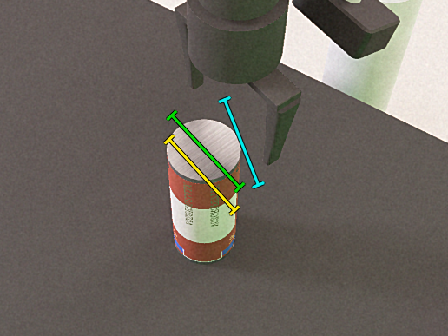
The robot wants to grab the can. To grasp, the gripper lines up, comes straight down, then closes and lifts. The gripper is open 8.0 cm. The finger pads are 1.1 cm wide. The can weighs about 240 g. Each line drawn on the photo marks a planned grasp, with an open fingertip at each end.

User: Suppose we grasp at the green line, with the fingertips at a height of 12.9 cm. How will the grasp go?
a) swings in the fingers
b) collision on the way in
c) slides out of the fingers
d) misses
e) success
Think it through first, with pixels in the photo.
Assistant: Open fingertips: [171, 115] and [239, 187]
Way in: clear.
The fingers overlap it by 0.5 cm from their tips.
Width at the pads: 5.2 cm
Once gripped, the pads press on it head-on.
Weight: about 240 g
Center of mass: [204, 197], 0.1 cm horizontally from the middle of where it's gripped
The pads can hold that.
Answer: e
